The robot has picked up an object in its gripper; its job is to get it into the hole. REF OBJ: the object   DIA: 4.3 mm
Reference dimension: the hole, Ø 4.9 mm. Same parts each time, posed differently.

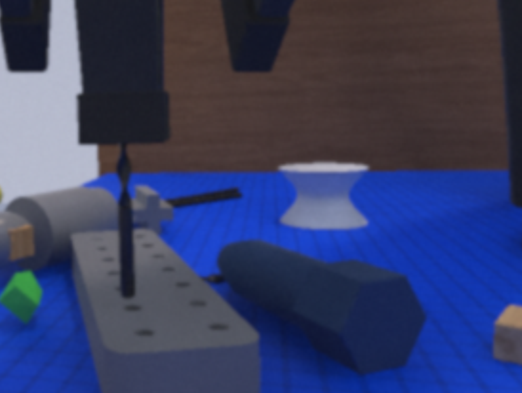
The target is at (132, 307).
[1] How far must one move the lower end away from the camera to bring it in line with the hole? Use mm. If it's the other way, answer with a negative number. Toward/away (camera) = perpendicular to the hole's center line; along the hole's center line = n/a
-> -0.3

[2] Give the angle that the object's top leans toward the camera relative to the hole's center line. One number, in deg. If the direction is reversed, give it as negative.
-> 0
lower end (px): (128, 296)

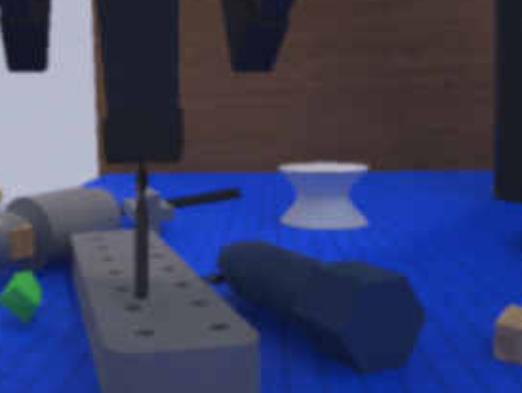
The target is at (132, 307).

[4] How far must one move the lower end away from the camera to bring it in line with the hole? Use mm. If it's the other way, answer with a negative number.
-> -1.2

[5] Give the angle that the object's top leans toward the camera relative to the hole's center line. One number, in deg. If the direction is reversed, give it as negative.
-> -29
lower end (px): (141, 298)

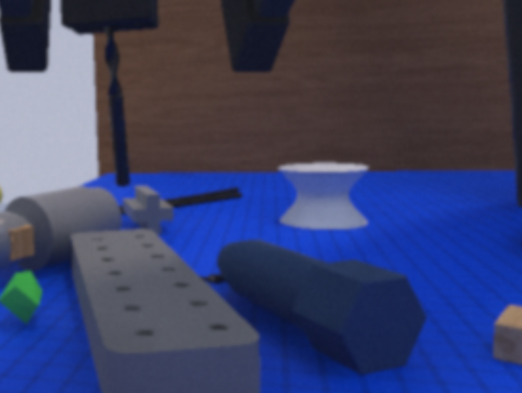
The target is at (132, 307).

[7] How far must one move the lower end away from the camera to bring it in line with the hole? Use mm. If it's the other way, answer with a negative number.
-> -4.8

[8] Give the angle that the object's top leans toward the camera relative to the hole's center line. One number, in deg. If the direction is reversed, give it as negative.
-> 11
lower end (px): (123, 184)

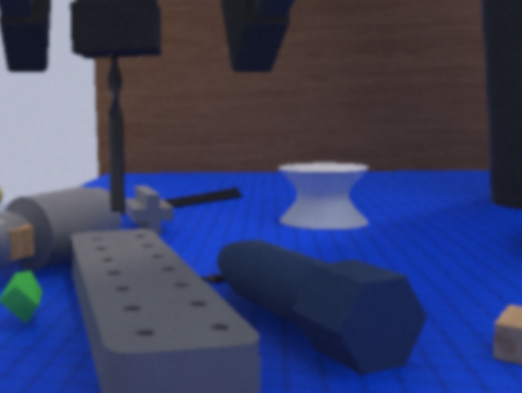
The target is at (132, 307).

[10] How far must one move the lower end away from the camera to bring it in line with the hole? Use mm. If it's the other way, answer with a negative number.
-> 4.7

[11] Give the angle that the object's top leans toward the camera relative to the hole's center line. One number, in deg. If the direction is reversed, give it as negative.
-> -11
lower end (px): (117, 211)

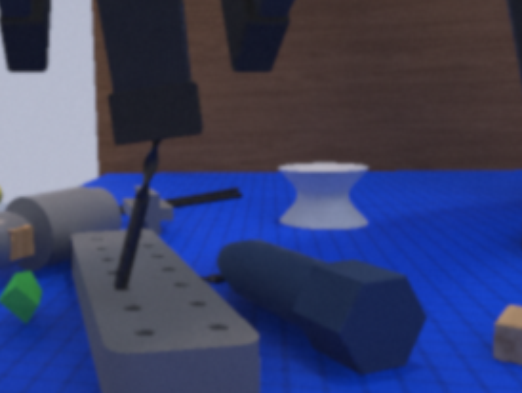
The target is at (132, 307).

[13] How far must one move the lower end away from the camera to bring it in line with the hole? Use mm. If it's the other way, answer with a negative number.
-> -0.6

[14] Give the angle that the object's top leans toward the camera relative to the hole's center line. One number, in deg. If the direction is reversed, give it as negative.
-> 2
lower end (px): (120, 287)

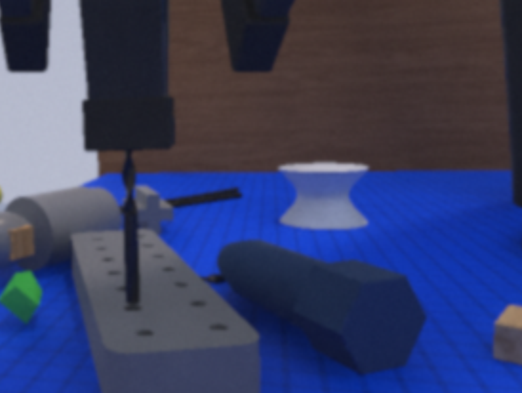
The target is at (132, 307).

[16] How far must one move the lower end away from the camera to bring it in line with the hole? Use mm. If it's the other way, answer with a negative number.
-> 0.2

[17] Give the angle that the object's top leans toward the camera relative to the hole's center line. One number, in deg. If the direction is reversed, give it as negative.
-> 0
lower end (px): (132, 302)

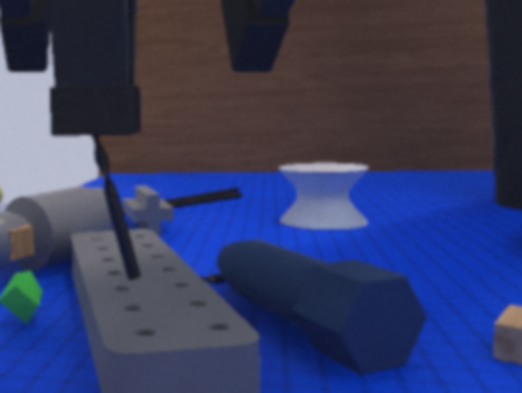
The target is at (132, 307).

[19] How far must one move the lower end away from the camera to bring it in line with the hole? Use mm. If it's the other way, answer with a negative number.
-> -7.9
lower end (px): (134, 278)

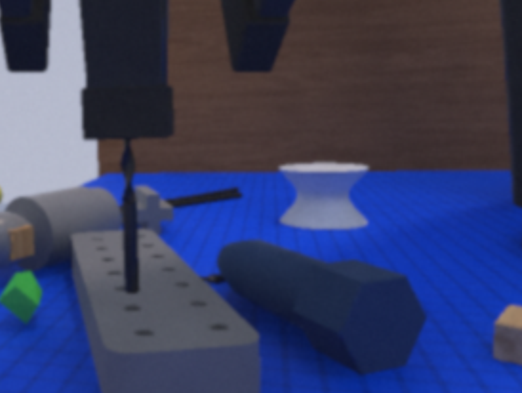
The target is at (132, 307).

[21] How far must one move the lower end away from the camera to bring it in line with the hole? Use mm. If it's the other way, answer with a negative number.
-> 0.0

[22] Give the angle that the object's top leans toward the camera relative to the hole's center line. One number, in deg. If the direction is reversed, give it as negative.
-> 0
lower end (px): (132, 292)
